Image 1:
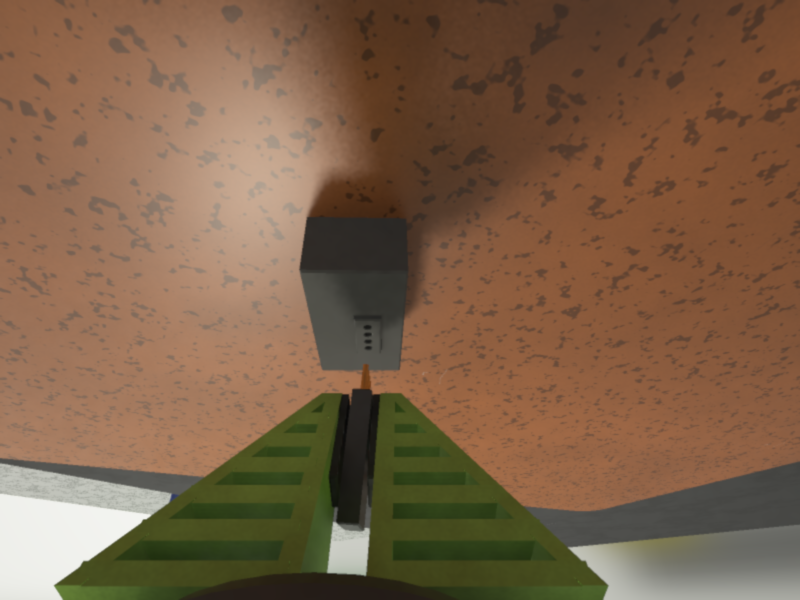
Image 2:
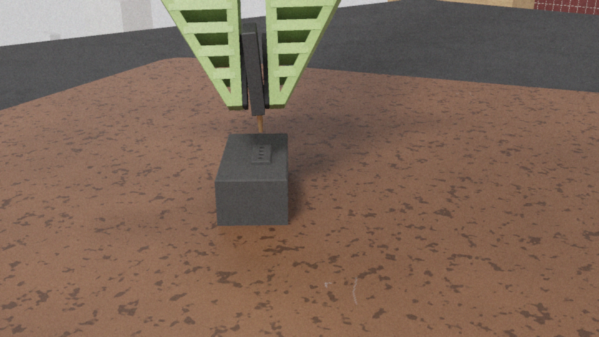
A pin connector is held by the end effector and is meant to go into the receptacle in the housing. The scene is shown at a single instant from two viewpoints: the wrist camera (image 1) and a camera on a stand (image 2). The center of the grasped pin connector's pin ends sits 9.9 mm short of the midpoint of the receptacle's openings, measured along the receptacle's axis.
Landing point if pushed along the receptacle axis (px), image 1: (368, 338)
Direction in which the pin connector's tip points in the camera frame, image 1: [0.06, -0.85, 0.52]
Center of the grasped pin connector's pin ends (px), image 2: (260, 126)
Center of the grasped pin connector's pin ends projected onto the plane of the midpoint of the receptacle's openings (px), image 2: (261, 152)
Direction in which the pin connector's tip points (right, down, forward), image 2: [0.08, 0.89, 0.44]
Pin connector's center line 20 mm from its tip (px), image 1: (358, 456)

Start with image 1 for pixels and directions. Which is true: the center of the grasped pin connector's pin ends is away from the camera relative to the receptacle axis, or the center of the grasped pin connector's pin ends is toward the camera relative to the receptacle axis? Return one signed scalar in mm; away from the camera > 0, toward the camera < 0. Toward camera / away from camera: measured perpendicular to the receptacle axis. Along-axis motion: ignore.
+0.3
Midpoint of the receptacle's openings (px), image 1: (368, 338)
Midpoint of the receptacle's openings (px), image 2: (261, 152)
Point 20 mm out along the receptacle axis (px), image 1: (366, 412)
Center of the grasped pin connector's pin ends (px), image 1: (367, 373)
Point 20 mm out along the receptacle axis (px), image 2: (260, 97)

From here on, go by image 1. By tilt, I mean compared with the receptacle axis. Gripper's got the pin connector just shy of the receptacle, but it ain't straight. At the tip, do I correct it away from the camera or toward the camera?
Away

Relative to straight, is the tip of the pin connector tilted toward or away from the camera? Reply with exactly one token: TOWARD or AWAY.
TOWARD

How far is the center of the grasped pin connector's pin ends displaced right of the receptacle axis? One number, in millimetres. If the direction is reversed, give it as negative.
0.0

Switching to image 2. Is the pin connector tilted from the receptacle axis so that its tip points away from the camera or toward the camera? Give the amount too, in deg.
4° away
